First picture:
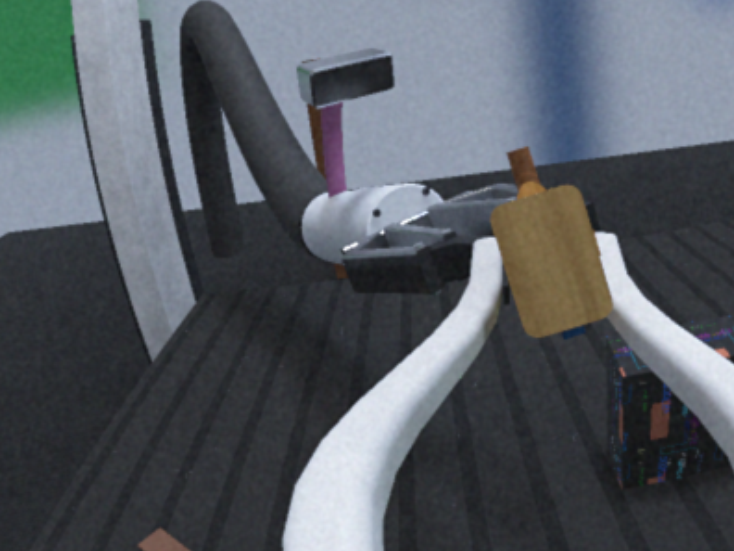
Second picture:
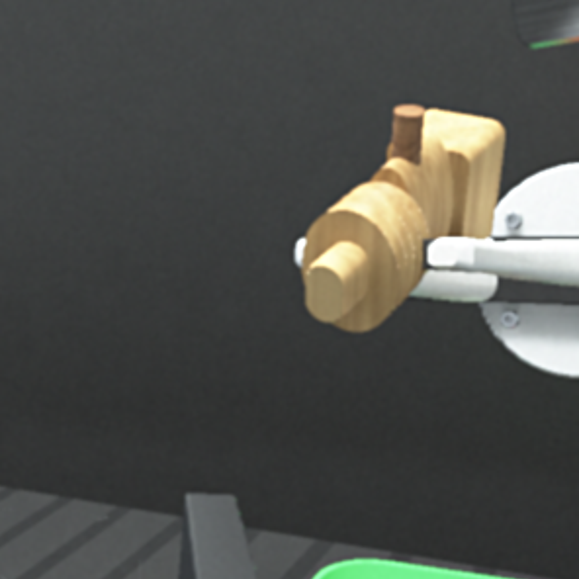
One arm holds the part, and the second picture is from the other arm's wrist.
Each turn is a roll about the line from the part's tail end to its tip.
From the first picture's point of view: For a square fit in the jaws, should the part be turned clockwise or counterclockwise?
clockwise
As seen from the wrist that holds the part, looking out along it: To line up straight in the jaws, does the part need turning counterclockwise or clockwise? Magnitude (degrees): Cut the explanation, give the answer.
clockwise, 15°
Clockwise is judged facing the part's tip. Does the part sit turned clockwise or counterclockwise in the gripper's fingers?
clockwise
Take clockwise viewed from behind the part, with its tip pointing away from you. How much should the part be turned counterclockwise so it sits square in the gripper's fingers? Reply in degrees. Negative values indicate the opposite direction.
-15
